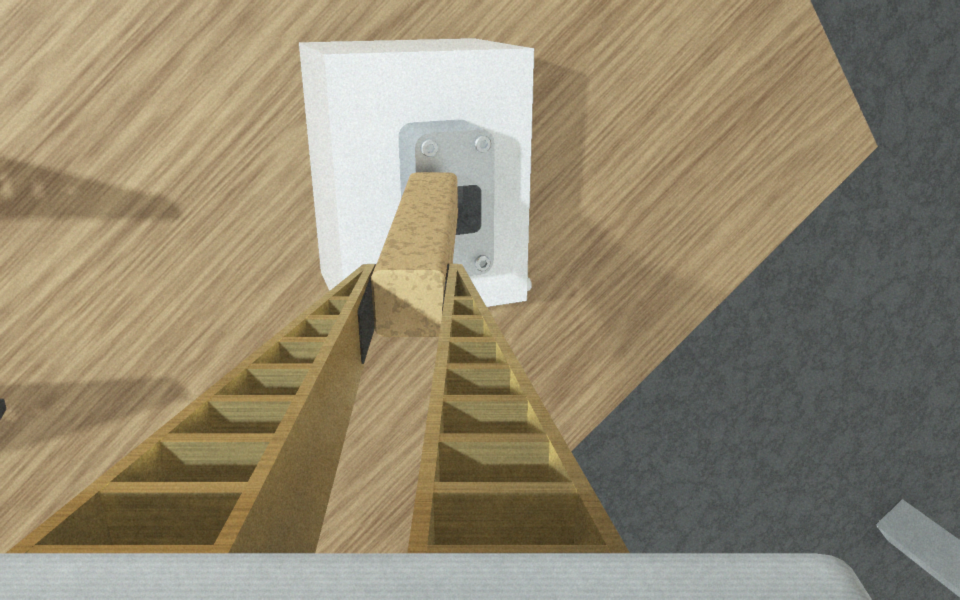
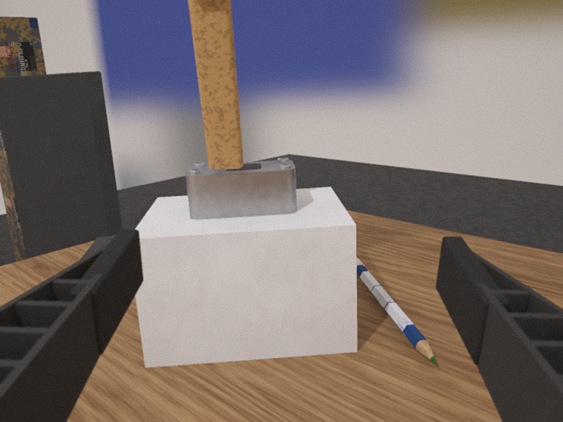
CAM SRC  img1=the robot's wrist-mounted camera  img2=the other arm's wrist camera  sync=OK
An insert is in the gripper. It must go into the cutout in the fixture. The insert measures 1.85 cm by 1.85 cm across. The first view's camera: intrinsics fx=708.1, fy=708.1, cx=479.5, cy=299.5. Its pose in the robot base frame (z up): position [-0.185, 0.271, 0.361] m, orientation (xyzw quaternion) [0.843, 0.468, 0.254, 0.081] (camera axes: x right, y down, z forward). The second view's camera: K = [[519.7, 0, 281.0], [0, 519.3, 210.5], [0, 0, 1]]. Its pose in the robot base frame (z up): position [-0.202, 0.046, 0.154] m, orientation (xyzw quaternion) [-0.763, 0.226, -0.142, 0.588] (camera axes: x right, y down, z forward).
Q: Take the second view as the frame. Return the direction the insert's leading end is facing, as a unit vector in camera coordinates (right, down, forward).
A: [0.03, 0.81, 0.59]

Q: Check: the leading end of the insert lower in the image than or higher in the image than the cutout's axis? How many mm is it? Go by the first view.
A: 9 mm higher

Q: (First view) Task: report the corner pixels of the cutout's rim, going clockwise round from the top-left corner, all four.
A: (433, 188), (481, 184), (481, 232), (434, 237)

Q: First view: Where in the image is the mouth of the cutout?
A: (458, 210)

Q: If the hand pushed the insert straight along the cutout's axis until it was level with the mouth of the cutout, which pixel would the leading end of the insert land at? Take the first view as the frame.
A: (429, 192)

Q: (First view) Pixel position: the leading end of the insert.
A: (433, 195)

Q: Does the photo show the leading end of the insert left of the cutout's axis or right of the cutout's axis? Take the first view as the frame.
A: Left

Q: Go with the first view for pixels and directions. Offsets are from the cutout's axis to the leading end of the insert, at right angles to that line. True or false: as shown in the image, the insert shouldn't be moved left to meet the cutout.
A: True

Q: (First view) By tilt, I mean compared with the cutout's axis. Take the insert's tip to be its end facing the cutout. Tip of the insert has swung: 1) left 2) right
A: 2

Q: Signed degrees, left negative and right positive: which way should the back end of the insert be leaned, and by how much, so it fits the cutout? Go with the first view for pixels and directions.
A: +21°

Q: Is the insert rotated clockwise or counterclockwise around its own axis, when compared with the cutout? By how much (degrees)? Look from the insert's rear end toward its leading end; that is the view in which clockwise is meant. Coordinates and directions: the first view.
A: 0 degrees

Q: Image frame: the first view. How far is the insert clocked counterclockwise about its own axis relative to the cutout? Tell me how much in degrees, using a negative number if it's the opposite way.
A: 0

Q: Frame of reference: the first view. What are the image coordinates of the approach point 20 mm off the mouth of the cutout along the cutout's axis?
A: (475, 224)

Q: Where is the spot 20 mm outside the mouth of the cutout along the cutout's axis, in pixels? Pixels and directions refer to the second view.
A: (241, 132)

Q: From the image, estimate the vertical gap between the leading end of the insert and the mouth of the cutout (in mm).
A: 6

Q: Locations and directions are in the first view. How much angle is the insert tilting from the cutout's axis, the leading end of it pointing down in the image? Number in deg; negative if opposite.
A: 0

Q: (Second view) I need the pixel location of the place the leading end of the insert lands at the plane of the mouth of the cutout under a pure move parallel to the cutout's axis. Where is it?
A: (227, 171)

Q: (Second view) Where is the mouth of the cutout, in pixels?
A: (243, 166)

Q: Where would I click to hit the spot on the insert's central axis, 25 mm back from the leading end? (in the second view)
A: (222, 120)

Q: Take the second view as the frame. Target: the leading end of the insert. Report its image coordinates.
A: (226, 161)
